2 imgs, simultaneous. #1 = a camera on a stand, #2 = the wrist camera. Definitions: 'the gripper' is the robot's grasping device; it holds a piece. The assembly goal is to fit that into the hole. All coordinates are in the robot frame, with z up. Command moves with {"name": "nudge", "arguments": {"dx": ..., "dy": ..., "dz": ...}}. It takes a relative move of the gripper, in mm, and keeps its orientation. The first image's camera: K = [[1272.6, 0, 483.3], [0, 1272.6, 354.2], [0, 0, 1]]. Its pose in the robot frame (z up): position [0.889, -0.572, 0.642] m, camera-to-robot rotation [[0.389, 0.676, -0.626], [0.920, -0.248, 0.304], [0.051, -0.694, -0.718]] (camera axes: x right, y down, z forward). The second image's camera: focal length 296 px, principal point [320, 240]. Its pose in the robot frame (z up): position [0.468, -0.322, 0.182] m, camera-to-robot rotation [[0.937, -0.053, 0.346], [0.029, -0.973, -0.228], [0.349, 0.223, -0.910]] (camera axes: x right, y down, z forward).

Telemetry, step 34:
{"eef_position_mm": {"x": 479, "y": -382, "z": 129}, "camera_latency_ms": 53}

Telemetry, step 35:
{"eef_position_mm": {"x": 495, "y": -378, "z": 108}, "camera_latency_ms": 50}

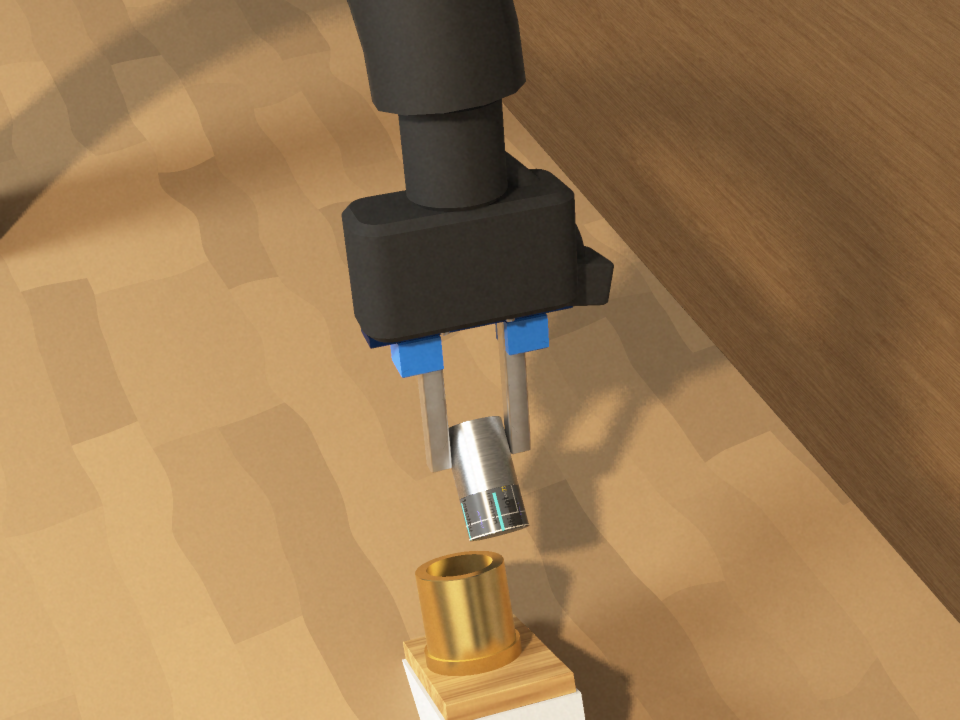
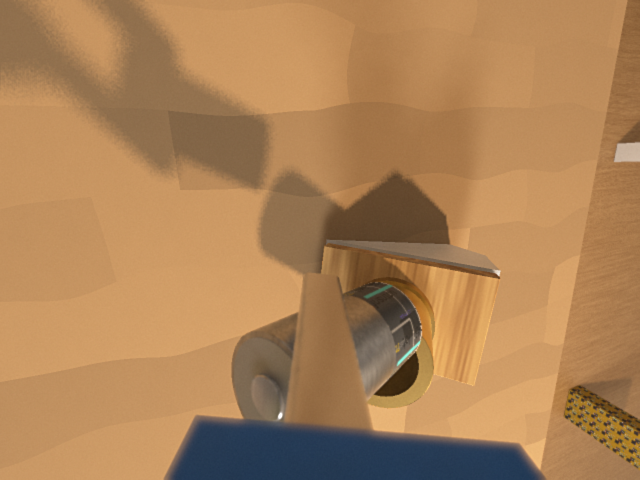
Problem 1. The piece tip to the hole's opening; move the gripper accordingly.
{"name": "nudge", "arguments": {"dx": 6, "dy": -25, "dz": -8}}
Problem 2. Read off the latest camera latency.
50 ms
